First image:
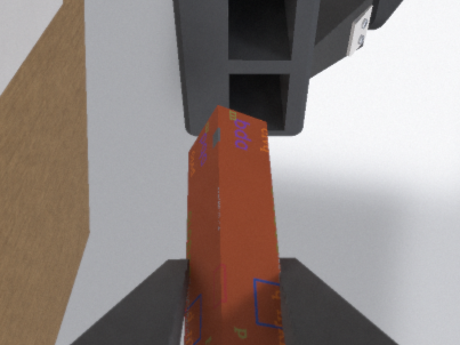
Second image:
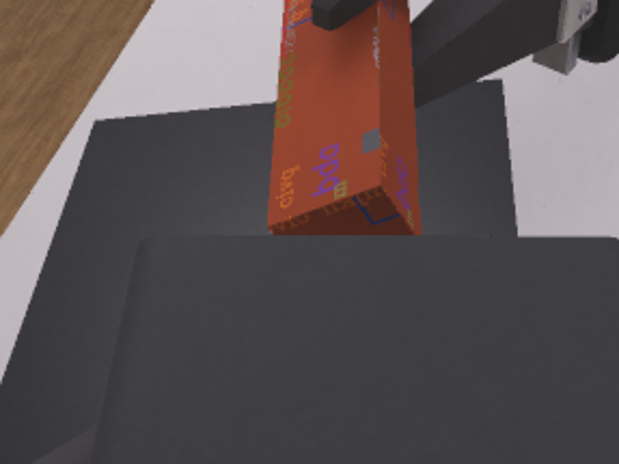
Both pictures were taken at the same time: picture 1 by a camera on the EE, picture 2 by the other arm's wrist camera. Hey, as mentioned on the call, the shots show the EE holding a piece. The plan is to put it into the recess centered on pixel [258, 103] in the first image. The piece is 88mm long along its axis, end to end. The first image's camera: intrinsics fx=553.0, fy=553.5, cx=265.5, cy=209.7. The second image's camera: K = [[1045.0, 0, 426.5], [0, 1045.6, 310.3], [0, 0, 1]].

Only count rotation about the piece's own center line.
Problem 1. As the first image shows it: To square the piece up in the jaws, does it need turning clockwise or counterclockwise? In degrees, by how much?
26.3 degrees counterclockwise
